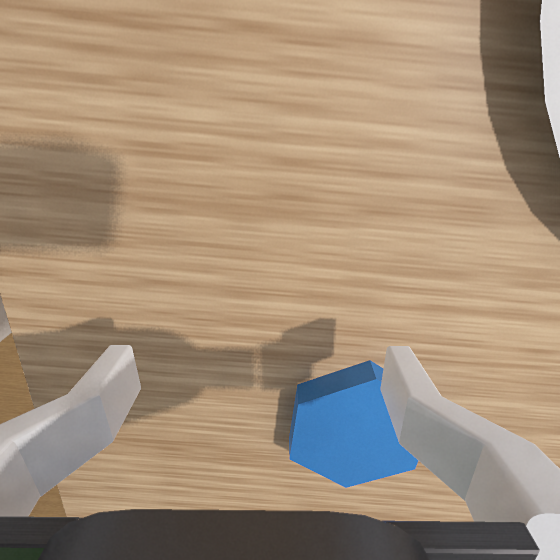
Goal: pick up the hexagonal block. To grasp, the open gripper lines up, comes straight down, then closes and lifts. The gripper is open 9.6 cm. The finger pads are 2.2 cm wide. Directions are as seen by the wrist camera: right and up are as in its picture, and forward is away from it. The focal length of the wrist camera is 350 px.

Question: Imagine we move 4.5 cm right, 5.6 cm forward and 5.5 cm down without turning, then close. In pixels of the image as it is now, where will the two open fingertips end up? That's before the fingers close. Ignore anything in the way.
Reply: (260, 442) and (436, 444)

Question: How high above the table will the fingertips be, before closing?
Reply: 0.8 cm

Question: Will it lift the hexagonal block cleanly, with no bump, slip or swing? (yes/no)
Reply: yes
